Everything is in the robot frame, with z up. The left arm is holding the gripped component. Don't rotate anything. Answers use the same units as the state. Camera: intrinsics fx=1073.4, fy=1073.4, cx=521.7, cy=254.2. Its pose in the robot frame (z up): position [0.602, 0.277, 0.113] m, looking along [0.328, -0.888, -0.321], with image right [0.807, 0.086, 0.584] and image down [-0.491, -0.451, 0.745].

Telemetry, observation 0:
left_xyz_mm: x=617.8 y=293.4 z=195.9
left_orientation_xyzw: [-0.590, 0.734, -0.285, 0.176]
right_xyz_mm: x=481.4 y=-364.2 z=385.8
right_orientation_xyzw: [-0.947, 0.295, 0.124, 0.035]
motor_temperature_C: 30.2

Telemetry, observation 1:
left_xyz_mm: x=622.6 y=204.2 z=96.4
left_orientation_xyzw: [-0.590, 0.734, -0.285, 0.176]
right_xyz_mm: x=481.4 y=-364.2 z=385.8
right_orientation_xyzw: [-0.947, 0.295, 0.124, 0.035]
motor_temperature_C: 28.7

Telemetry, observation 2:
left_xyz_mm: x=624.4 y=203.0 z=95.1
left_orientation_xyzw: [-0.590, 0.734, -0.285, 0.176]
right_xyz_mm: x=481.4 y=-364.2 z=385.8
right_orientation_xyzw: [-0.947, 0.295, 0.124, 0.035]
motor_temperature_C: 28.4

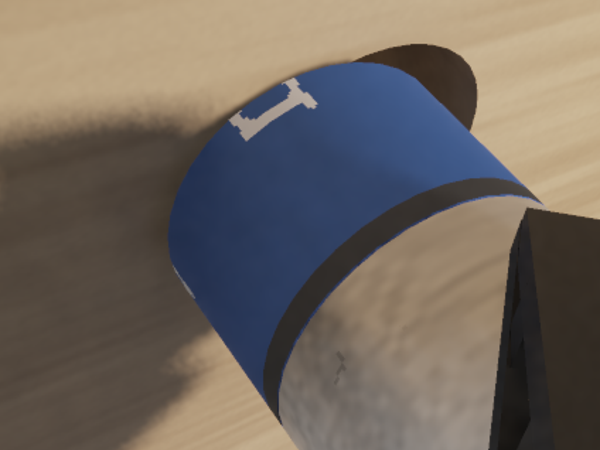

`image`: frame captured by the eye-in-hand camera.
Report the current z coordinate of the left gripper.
95.1

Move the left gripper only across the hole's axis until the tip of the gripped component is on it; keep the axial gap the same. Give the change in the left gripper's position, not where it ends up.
x=5.4 y=-2.4 z=0.0

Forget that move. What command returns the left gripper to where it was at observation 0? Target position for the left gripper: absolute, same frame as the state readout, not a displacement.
x=617.8 y=293.4 z=195.9
